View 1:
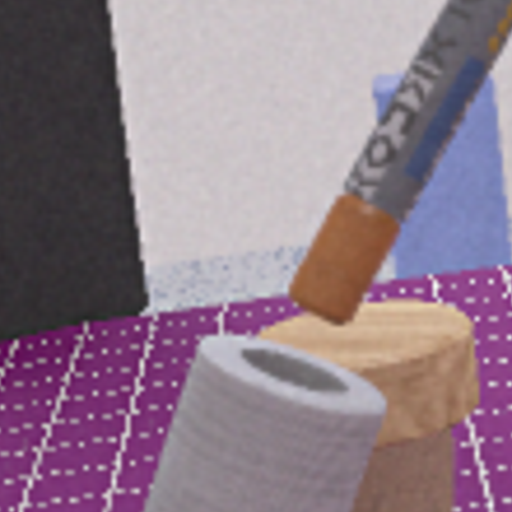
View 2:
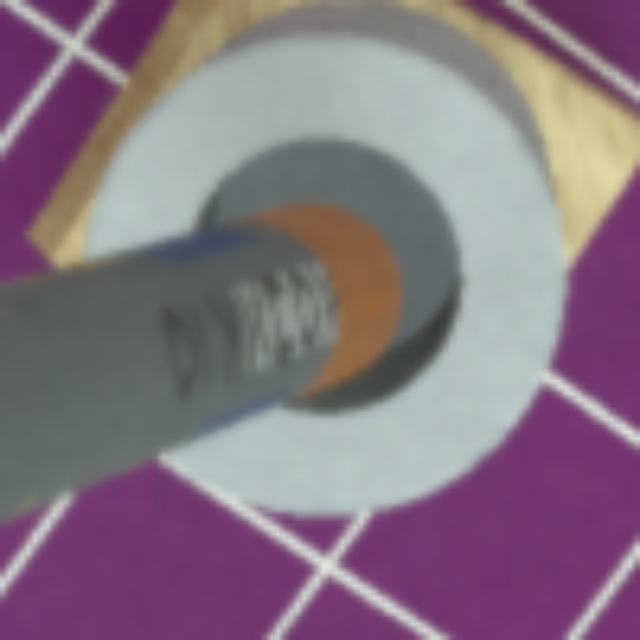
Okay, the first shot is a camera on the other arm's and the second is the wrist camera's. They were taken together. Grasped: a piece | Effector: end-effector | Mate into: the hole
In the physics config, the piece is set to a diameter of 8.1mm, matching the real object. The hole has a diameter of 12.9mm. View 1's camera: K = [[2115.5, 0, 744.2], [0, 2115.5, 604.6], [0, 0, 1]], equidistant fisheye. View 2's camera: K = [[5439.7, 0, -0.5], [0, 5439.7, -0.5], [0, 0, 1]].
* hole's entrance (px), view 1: [294, 371]
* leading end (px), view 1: [315, 313]
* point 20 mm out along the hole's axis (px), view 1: [355, 203]
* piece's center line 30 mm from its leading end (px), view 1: [446, 74]
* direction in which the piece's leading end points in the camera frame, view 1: [-0.49, 0.87, 0.10]
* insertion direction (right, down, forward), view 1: [-0.38, 0.89, 0.26]
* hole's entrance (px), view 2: [323, 276]
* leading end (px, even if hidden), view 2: [317, 291]
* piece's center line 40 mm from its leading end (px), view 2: [79, 373]
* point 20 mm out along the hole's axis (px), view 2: [308, 315]
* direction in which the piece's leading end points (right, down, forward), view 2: [0.28, -0.03, 0.96]
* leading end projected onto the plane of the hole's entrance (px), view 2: [322, 278]
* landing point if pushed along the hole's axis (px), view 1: [294, 370]
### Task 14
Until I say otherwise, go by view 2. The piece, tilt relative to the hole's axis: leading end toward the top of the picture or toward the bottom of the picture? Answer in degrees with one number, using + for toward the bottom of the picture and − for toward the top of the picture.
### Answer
0
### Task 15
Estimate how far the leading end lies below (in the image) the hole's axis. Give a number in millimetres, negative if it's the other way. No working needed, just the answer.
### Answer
0
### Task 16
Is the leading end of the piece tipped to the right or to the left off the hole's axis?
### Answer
right
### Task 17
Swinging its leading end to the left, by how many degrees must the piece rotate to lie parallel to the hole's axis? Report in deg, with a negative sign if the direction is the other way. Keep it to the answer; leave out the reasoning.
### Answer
11
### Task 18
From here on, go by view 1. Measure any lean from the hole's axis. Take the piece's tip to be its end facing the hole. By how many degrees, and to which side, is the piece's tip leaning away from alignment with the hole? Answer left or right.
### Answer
9 degrees, left
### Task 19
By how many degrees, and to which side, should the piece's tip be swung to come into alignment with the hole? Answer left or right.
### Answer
9 degrees, right
